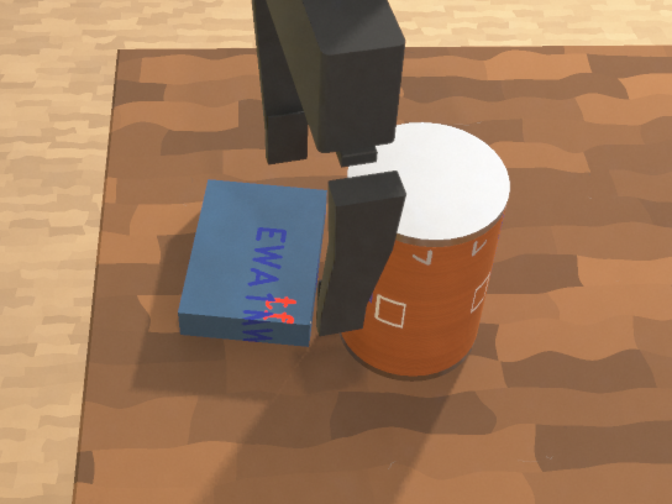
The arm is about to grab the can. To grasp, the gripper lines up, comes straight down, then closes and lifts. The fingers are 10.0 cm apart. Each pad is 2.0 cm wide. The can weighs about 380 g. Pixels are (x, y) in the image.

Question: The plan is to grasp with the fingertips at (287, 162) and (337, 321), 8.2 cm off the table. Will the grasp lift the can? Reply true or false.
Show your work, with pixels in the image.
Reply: Way in: clear.
Between the pads: nothing. They close 0.7 cm to the side of it.
Answer: false
